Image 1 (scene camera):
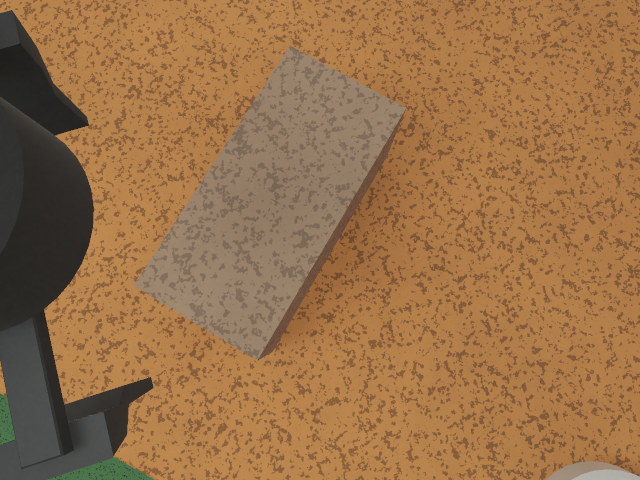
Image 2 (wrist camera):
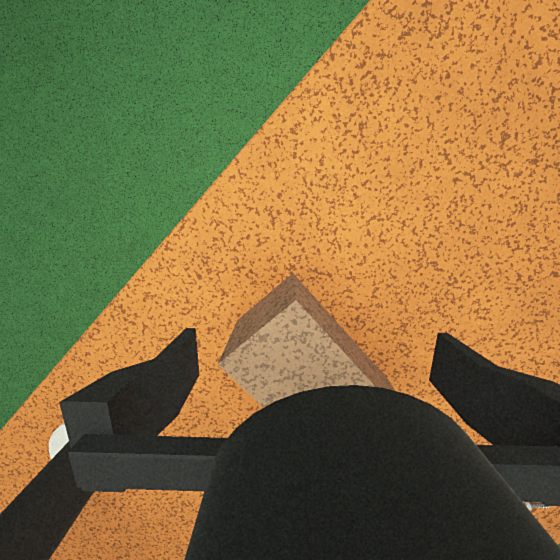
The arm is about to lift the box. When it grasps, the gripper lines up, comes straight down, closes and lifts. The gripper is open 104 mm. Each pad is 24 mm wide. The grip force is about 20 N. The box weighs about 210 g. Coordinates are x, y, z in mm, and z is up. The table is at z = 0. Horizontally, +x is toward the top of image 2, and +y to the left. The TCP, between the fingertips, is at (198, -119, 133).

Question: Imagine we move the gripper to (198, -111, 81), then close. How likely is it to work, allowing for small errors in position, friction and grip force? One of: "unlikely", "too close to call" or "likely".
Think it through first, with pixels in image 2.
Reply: Open fingertips: (212, 310) and (374, 312)
Their height above the table: 81 mm
Way in: clear.
Between the pads: nothing. They close 4 mm short of it.
Answer: unlikely
